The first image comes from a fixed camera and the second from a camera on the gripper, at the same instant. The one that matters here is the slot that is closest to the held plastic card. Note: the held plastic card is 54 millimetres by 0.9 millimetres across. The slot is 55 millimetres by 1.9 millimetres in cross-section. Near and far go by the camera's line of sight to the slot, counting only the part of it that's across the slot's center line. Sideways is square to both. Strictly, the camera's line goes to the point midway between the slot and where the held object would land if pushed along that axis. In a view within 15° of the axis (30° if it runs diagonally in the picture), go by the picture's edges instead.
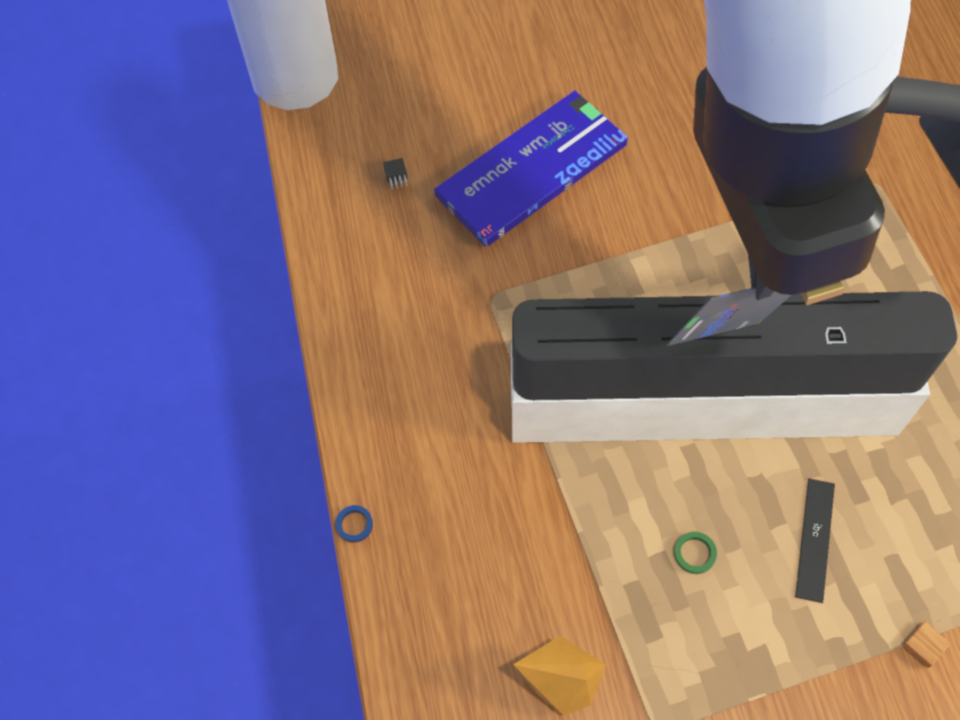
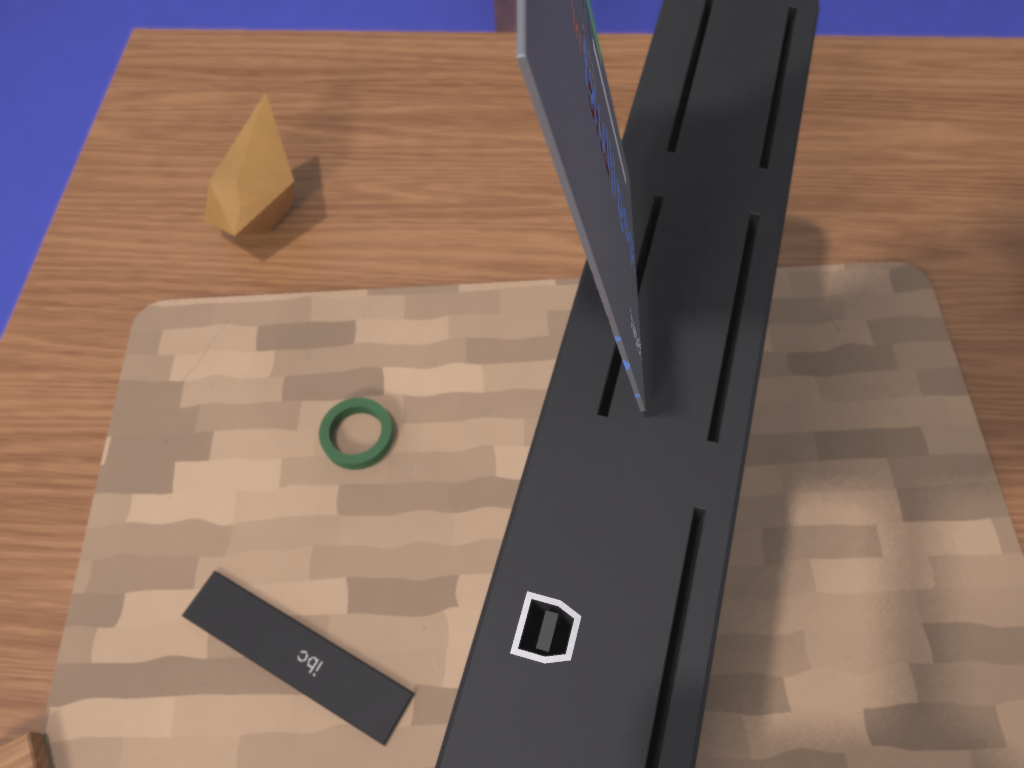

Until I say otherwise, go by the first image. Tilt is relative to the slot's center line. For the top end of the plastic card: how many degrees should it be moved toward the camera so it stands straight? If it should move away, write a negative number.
-9°
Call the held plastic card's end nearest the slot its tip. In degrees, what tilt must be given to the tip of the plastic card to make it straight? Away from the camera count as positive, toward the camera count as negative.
-9°
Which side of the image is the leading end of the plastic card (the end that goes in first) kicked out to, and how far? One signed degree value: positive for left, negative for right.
10°
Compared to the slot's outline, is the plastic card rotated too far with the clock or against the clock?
against
